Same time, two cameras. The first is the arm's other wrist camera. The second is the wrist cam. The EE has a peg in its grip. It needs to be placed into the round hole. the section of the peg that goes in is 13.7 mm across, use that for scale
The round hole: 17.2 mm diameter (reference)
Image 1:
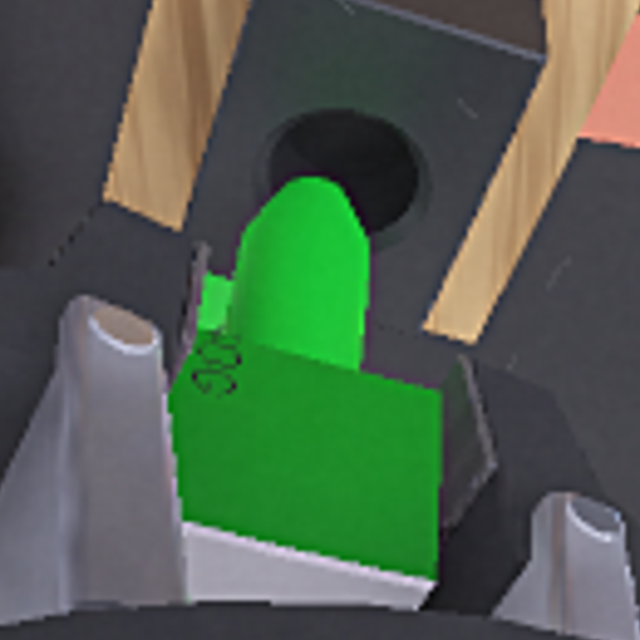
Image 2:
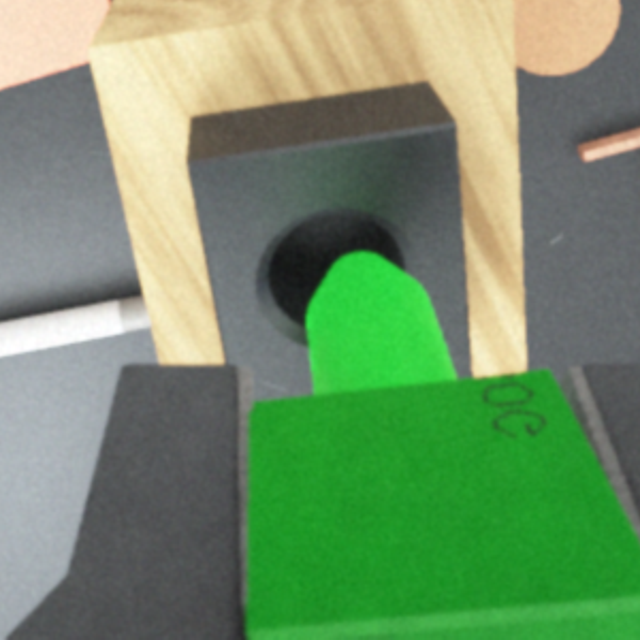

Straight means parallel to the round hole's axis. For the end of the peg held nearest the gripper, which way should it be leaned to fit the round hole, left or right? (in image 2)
right

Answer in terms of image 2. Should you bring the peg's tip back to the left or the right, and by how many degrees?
The left, 2°

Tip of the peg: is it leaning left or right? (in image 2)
Right.

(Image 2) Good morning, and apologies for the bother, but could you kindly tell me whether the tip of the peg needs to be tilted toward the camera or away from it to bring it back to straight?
Toward

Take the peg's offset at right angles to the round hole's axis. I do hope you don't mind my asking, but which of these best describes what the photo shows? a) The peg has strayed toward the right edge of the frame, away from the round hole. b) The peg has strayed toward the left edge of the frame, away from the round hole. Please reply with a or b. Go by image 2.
a

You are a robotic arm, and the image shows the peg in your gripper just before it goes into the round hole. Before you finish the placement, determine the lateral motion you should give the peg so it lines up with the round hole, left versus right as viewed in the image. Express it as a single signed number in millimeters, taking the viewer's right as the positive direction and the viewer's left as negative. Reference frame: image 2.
-2.7 mm

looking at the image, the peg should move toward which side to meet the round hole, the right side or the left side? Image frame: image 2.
the left side

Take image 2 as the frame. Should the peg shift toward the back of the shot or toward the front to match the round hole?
Toward the back

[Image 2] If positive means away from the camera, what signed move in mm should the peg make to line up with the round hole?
+1.3 mm
